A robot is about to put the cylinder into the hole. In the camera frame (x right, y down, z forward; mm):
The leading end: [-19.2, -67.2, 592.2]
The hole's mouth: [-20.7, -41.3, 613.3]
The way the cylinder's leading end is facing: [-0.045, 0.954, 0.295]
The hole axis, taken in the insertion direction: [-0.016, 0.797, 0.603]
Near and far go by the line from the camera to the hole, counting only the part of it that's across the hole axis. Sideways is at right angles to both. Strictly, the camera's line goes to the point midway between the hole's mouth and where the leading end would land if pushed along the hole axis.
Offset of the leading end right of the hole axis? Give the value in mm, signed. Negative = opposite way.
1
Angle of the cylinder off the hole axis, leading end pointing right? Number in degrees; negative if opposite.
-2
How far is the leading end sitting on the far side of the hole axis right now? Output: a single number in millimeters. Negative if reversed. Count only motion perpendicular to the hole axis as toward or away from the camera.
-1
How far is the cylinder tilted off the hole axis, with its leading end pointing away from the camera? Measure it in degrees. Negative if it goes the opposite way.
-20
